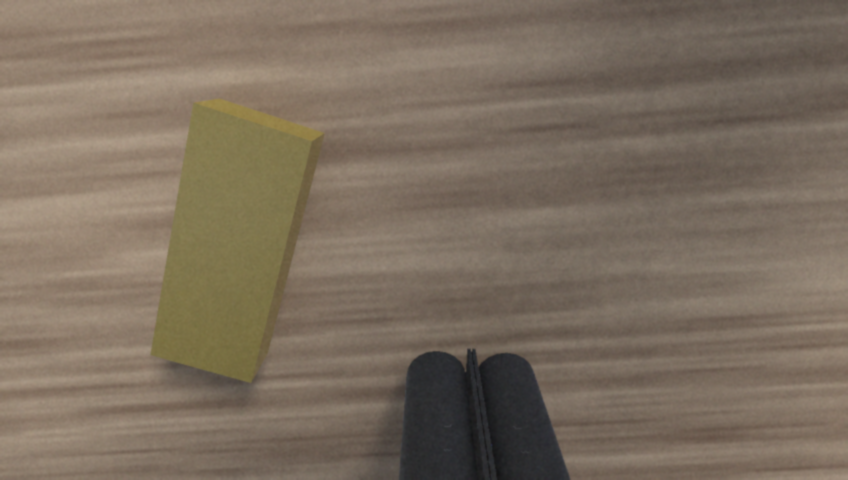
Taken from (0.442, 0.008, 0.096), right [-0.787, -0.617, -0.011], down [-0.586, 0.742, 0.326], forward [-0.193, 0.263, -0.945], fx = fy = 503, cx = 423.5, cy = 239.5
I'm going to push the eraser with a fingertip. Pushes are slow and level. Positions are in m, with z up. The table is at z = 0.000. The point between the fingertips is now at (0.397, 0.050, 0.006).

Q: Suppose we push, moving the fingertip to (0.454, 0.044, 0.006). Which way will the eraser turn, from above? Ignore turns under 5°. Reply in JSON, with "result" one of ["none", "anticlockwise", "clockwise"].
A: {"result": "anticlockwise"}
